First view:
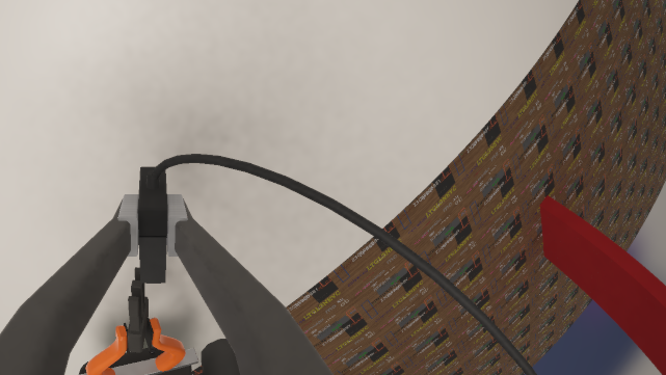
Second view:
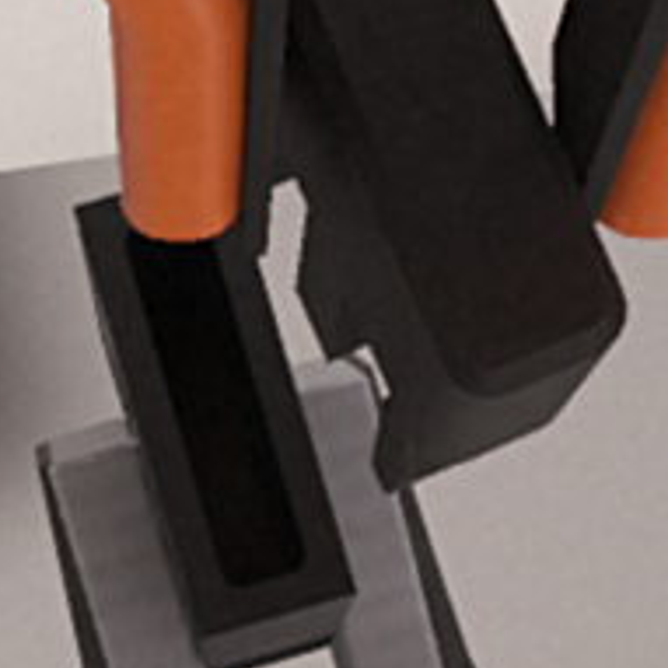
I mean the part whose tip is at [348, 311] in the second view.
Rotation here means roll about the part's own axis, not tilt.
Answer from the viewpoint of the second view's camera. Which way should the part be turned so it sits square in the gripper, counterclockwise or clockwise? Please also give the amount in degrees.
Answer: 24° clockwise
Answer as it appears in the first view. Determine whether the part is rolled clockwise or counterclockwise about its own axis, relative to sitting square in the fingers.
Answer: Clockwise
